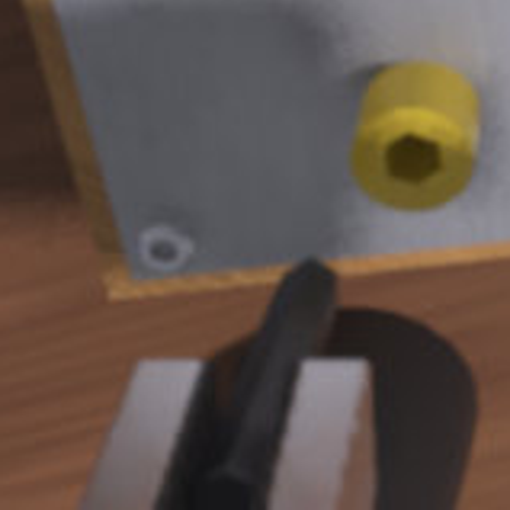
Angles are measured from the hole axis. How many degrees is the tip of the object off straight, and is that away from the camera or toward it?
19°, away from the camera
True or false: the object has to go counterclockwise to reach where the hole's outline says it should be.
True.
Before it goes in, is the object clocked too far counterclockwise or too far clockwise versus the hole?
clockwise
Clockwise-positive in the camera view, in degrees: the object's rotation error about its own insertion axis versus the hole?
8°
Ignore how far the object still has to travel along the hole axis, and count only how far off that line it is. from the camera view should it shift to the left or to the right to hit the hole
to the right
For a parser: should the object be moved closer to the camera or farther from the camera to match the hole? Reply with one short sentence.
It should be moved closer to the camera.
